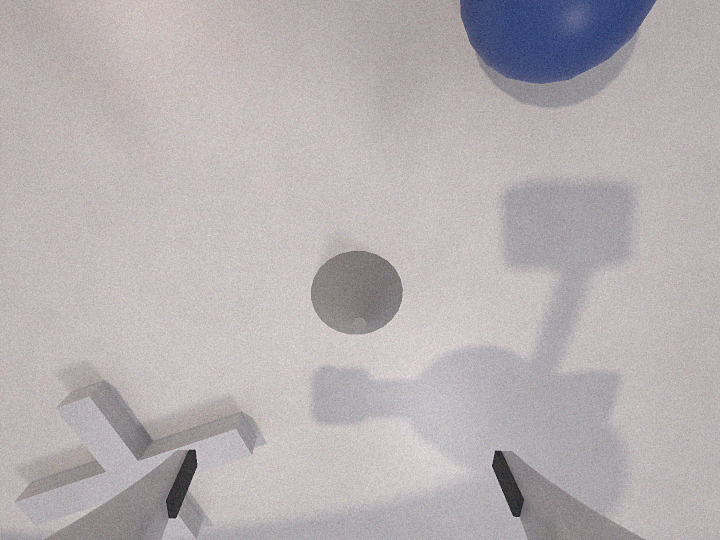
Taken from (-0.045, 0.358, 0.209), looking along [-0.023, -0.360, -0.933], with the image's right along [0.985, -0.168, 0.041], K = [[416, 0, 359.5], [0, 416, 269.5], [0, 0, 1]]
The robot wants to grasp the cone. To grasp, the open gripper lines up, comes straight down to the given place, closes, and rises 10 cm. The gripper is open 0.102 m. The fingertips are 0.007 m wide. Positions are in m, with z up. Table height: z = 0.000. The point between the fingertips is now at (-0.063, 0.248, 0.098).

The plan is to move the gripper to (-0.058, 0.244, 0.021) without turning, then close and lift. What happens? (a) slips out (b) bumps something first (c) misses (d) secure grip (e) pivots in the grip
c

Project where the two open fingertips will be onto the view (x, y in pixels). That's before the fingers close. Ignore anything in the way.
(258, 343) and (454, 347)

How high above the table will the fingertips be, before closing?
0.021 m

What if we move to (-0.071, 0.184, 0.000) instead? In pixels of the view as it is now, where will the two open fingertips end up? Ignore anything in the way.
(268, 413) and (433, 414)

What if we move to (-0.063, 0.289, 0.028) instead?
(218, 269) and (438, 275)

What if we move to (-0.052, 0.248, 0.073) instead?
(244, 402) and (498, 404)

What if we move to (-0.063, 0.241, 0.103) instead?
(198, 482) and (498, 482)
